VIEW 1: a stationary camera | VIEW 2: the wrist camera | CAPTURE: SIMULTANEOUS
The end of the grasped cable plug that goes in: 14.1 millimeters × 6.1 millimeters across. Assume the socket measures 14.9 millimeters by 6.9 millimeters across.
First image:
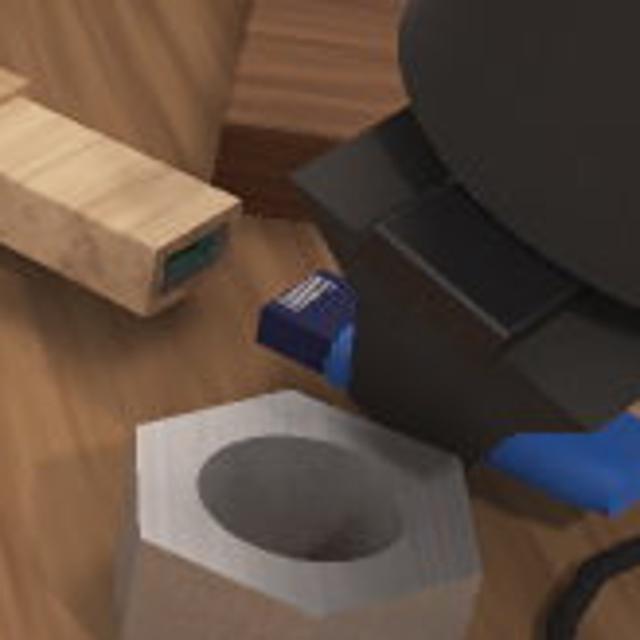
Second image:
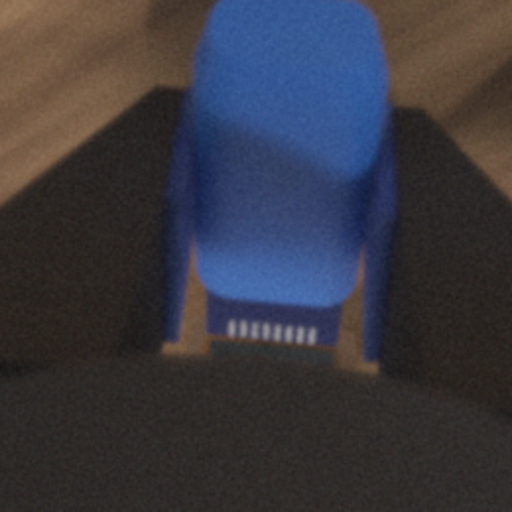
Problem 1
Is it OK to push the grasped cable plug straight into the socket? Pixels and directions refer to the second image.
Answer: Yes. It's lined up and straight, so push it straight in.
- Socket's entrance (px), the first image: x=194, y=259
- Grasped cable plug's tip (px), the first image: x=288, y=304
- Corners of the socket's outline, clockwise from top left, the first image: x=164, y=258, x=230, y=219, x=222, y=259, x=157, y=298
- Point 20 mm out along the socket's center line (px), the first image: x=315, y=318
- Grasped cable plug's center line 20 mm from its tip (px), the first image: x=416, y=367
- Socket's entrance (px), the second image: x=270, y=373
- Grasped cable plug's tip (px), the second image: x=273, y=313
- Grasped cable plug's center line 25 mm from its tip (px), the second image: x=281, y=195
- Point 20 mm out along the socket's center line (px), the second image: x=276, y=294
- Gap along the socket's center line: 16 mm
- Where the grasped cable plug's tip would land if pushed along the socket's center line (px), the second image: x=269, y=373
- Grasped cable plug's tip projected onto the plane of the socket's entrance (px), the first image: x=194, y=258

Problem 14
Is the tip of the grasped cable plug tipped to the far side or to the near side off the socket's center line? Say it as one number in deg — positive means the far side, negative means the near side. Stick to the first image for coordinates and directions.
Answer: 0
